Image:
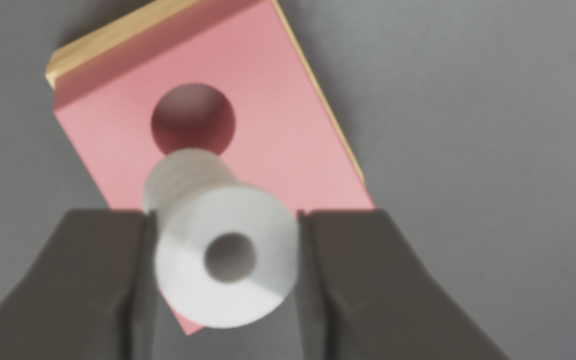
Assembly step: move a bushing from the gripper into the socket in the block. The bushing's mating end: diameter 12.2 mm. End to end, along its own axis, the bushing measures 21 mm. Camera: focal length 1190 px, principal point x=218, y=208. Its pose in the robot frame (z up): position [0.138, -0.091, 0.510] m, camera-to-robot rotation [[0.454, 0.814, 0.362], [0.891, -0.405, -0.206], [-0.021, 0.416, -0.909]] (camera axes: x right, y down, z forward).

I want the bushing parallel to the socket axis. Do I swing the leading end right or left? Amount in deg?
7° right

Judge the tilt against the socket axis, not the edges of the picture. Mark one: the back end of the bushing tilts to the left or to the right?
right

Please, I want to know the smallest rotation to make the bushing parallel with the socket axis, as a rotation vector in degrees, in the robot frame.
[6, -3, 0]

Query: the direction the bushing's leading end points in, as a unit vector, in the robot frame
[-0.05, -0.26, -0.96]

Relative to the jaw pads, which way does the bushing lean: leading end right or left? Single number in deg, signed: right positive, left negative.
-14

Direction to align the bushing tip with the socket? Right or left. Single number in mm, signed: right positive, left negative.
3.4

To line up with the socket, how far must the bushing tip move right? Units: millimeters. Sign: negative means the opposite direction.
3.4

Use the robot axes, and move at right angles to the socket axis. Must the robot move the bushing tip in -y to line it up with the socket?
no

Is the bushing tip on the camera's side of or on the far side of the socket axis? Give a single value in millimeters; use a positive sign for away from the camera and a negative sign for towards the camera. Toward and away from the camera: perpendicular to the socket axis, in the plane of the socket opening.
0.4

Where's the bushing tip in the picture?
x=189, y=195

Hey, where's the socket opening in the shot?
x=193, y=124

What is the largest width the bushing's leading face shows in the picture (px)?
97

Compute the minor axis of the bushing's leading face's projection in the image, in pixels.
89

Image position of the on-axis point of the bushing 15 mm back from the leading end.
x=217, y=238

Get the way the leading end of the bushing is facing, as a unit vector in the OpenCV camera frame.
[-0.23, -0.33, 0.91]

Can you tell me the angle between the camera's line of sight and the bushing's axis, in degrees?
23

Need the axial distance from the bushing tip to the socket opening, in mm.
26.5

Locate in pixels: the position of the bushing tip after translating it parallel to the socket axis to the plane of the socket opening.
x=172, y=134
